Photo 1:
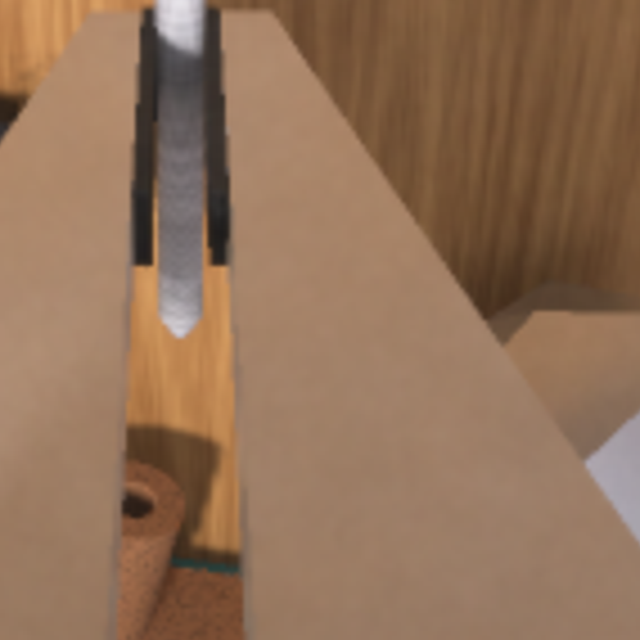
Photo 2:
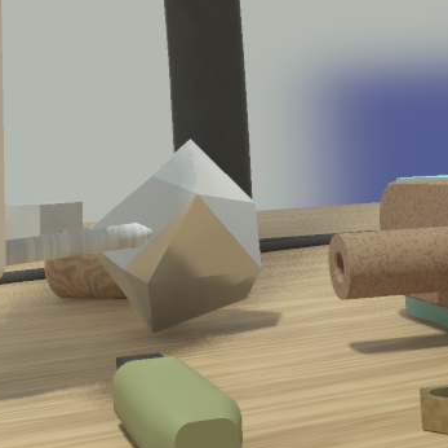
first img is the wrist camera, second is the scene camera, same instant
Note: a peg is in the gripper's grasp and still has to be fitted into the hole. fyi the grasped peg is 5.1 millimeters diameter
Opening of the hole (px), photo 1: (133, 499)
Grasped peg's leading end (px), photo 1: (180, 333)
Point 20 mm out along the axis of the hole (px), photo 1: (158, 405)
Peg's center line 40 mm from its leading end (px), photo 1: (180, 30)
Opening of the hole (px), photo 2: (339, 266)
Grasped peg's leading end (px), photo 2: (150, 233)
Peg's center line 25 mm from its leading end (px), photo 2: (35, 249)
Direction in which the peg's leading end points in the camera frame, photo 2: [0.90, -0.03, 0.42]
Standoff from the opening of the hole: 42.7 mm
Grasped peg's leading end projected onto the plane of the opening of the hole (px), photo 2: (337, 221)
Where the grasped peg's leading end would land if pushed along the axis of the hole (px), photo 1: (121, 553)
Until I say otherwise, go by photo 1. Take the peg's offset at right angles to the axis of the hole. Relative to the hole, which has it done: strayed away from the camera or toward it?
toward
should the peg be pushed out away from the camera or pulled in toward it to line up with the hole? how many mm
pushed out away from the camera, 10.1 mm
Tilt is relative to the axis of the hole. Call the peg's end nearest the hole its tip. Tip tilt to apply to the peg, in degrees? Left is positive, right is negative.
+11°
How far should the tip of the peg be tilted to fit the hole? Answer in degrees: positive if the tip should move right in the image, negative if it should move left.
-11°
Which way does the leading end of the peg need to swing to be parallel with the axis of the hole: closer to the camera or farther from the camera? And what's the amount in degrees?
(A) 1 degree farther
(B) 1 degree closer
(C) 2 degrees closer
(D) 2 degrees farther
D
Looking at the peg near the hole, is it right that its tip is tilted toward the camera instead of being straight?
Yes
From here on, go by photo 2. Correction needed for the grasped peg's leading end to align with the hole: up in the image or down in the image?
Down
